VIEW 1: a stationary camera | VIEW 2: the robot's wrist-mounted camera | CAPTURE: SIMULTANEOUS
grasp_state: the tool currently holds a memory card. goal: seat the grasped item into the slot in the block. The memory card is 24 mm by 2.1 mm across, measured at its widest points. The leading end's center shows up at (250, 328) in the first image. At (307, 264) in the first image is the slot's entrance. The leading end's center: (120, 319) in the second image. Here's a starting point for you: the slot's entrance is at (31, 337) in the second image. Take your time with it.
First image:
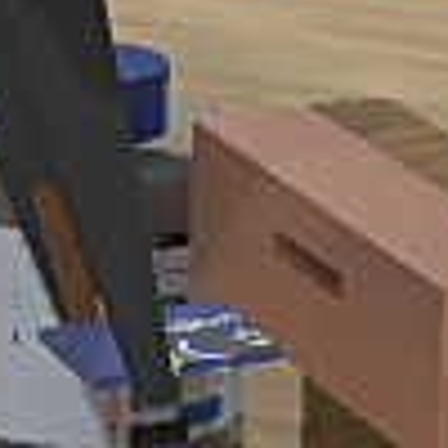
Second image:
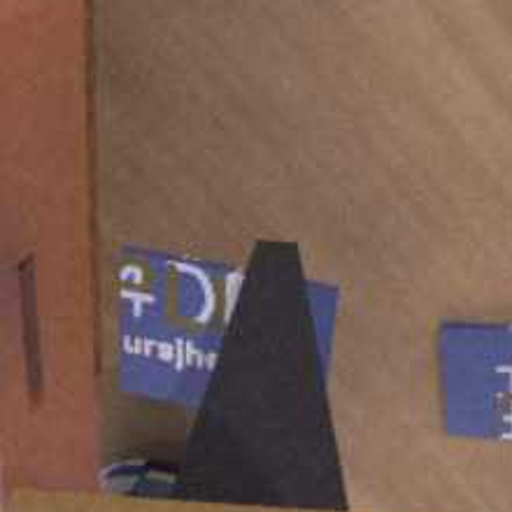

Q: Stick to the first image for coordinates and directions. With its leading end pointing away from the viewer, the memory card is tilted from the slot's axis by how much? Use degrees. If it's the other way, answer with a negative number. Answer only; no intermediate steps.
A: -2
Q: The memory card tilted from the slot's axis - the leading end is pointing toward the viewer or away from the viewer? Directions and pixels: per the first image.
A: toward
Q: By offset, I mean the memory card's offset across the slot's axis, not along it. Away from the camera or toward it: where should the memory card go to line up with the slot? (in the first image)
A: Toward it
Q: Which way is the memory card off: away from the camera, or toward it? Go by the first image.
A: away
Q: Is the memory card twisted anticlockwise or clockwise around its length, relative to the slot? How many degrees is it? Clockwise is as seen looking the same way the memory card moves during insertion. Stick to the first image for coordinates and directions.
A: 0°
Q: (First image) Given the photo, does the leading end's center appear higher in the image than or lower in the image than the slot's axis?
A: lower
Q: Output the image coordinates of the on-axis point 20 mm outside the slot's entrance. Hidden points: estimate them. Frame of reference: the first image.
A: (192, 274)
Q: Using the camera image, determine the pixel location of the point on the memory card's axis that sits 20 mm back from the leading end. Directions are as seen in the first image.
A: (134, 347)
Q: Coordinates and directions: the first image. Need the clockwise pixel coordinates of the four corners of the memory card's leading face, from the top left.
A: (221, 298), (281, 346), (281, 359), (221, 311)
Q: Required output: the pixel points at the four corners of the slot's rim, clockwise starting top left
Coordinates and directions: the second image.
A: (17, 264), (33, 251), (44, 403), (30, 418)
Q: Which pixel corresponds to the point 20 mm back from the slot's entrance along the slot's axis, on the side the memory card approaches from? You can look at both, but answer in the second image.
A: (154, 369)
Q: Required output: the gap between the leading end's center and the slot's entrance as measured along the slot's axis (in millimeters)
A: 10
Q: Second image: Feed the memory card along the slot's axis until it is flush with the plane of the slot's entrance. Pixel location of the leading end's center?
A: (64, 306)
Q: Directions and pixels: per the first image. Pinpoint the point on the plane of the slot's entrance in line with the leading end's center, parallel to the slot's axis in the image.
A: (306, 323)
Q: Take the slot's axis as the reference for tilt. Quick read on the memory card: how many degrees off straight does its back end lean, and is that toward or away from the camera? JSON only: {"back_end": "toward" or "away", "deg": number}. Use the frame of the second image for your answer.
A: {"back_end": "away", "deg": 4}
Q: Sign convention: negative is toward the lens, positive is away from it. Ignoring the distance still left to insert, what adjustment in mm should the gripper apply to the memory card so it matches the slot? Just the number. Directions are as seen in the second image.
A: -8
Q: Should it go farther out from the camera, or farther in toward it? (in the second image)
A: Farther in toward the camera, 8 mm.
